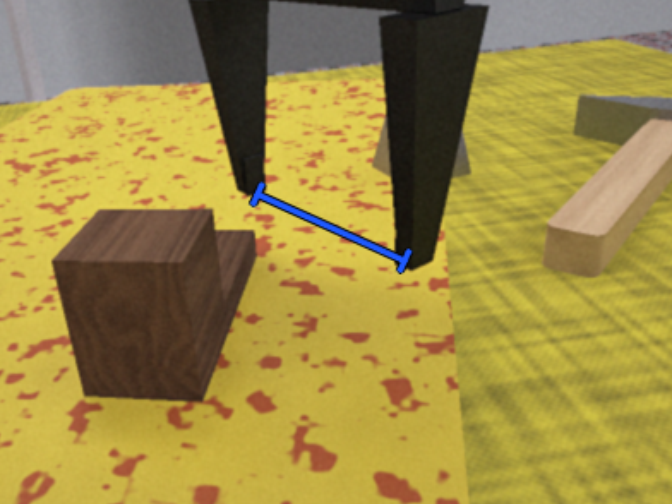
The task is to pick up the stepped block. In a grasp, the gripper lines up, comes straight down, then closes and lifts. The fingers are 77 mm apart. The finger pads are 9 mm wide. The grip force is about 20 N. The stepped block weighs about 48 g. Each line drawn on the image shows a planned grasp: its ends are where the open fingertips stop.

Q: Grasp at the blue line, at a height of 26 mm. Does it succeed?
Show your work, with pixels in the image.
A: Open fingertips: [257, 194] and [404, 260]
Way in: clear.
Between the pads: nothing. They close 14 mm short of it.
Answer: No
